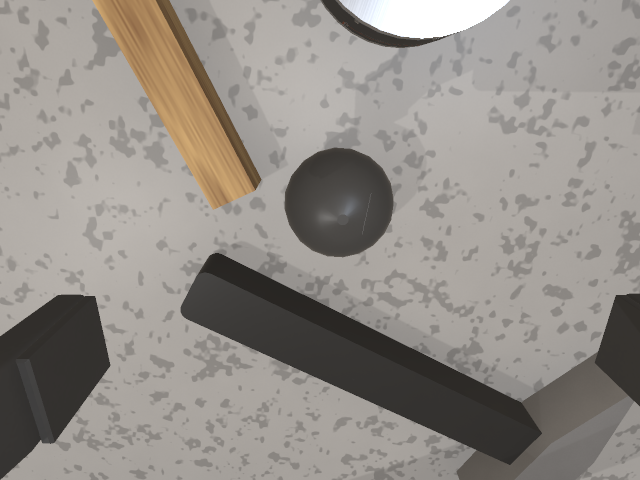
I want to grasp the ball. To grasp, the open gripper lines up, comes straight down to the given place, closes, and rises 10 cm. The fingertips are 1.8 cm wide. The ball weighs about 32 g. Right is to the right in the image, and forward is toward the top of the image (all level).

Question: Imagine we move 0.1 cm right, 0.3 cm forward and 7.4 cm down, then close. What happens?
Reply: It slips out of the fingers as they lift.

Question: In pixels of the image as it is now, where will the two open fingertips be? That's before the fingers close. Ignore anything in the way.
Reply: (200, 214) and (478, 215)
